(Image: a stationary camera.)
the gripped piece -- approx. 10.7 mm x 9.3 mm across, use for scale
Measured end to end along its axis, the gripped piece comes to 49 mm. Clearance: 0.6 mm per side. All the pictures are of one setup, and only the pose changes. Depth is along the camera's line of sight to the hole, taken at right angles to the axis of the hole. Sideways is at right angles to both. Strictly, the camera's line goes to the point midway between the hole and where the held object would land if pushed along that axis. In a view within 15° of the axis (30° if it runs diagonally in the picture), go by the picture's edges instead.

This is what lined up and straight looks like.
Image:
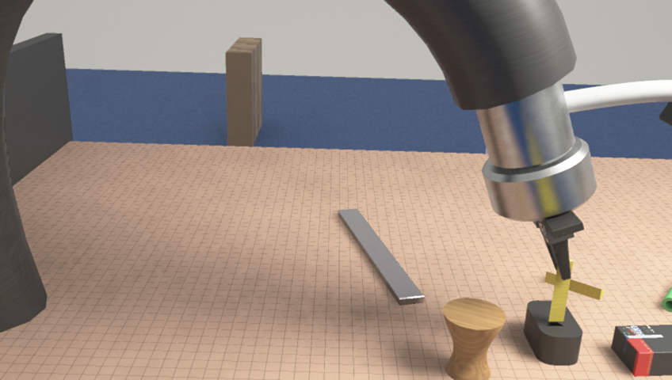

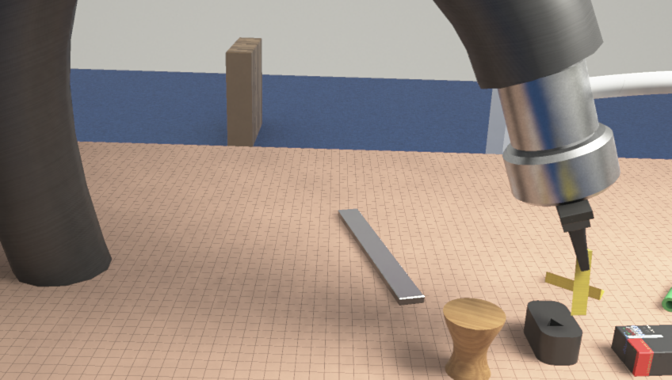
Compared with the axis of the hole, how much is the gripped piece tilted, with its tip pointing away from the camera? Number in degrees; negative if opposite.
-3

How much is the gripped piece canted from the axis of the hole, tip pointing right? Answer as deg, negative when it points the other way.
4

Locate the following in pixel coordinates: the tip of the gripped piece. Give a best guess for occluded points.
(577, 313)

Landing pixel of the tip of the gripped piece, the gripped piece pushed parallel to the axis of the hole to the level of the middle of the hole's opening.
(574, 331)

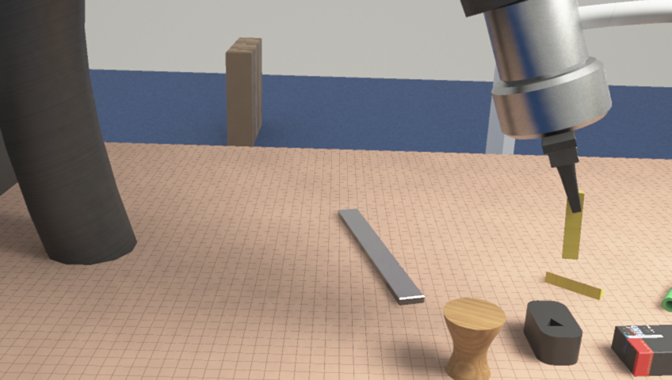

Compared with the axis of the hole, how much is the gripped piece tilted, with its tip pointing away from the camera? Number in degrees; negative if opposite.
2

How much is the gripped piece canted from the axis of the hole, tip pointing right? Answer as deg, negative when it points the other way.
3

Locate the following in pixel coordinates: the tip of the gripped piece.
(569, 257)

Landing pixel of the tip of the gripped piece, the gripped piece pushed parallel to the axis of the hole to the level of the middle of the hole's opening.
(558, 328)

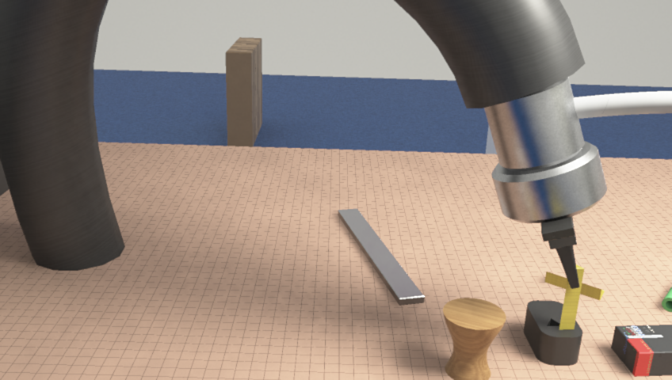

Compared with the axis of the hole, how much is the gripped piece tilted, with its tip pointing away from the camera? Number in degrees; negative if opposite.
0

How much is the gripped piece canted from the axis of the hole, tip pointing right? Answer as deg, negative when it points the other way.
0

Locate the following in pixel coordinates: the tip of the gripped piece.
(564, 327)

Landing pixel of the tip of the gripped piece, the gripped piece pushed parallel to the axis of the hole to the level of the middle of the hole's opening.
(564, 328)

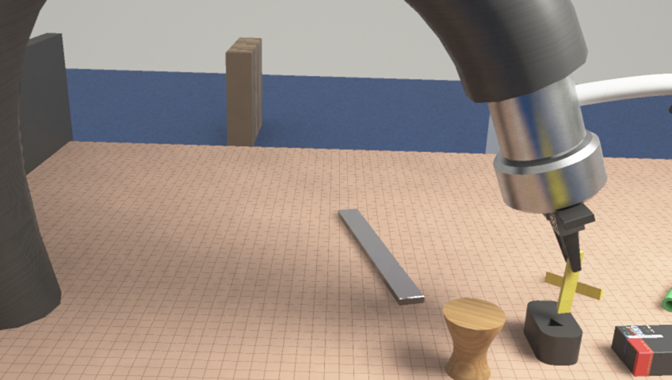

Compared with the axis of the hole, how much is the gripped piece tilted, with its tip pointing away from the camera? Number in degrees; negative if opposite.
-2

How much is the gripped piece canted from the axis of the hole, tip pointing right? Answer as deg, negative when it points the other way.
-3

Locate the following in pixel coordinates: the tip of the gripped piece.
(561, 311)

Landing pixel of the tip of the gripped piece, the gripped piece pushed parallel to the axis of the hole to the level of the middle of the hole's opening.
(560, 319)

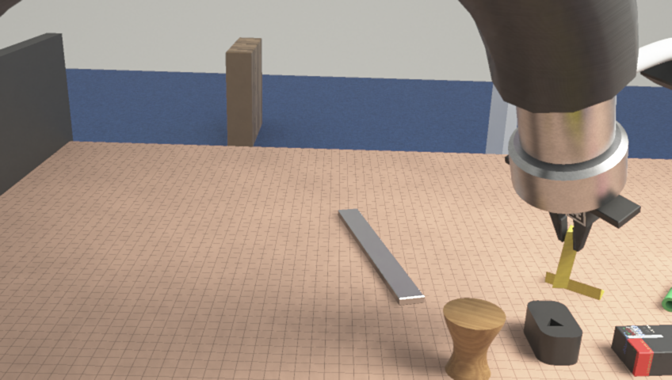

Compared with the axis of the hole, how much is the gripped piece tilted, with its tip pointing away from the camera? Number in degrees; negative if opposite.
8

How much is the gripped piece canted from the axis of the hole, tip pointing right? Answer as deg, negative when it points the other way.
-5

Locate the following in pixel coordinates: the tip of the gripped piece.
(557, 286)

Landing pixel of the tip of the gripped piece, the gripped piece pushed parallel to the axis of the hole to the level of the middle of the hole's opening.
(552, 318)

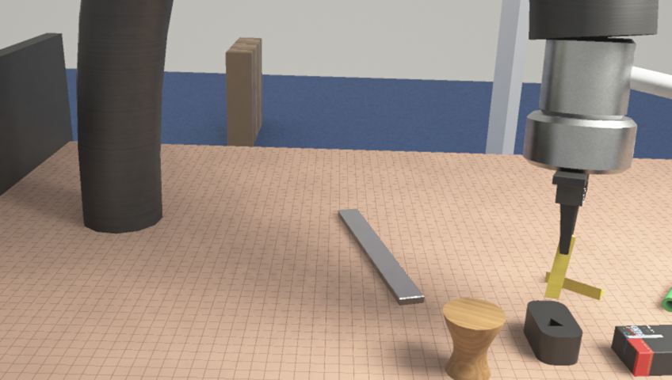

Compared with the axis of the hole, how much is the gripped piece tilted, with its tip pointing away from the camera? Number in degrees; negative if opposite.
-2

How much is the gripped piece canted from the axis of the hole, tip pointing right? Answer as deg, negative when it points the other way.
-6

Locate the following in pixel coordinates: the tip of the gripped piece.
(550, 296)

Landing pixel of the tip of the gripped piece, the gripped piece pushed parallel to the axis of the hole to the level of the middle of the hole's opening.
(545, 322)

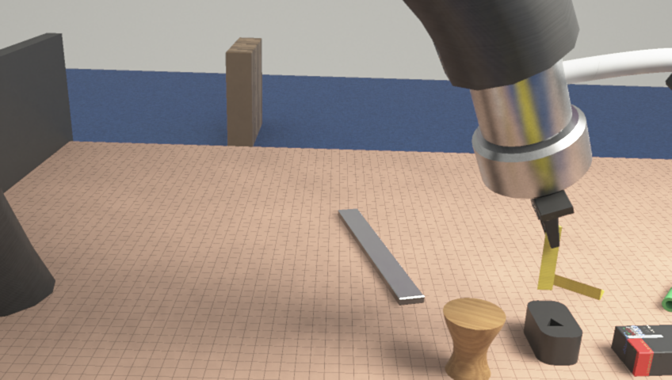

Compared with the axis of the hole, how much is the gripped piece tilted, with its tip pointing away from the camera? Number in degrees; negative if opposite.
0

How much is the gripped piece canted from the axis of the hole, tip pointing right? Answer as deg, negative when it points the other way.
0

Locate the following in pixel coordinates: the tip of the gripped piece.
(543, 288)

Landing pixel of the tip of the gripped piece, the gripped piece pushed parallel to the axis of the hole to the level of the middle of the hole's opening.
(538, 324)
